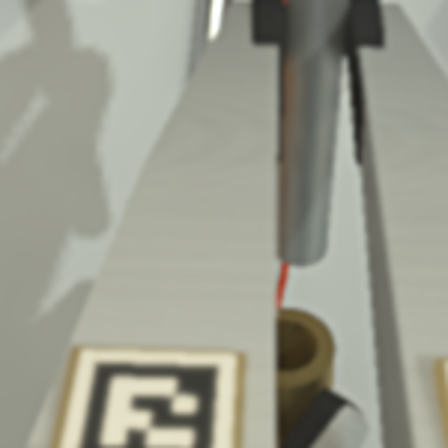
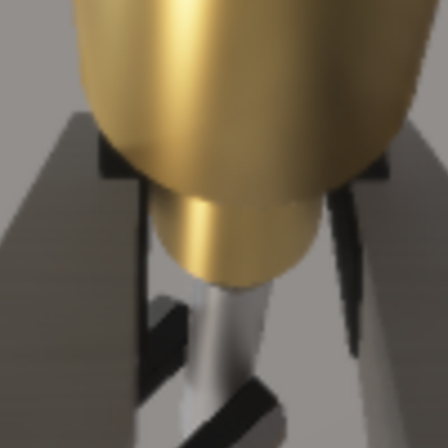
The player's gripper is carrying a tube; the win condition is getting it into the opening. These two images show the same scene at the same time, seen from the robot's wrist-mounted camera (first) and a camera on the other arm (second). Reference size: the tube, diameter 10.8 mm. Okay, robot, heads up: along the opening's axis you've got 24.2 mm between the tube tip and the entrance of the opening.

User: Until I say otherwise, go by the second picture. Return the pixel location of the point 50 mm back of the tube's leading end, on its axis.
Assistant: (220, 367)

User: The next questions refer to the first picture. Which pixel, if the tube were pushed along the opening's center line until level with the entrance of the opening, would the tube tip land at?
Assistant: (297, 332)

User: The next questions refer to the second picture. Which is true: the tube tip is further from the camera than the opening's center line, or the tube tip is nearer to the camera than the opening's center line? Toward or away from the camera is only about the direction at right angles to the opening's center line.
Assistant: Further

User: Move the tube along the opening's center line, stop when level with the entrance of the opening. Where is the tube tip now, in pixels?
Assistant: (242, 175)

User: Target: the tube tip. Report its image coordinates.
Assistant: (235, 253)

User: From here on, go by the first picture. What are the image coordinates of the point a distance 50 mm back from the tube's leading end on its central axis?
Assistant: (314, 31)

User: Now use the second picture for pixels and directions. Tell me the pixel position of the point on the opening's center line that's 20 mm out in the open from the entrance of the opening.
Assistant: (231, 270)

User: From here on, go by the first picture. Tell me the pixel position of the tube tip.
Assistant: (299, 246)

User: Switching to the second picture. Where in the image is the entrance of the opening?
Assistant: (236, 206)

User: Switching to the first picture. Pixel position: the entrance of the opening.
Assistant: (285, 345)

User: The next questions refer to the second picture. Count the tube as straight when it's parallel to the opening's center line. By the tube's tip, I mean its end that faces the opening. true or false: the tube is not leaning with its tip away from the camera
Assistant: true

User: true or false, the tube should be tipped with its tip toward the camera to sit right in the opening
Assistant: false

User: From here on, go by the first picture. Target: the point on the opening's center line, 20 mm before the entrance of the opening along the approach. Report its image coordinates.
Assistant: (286, 274)
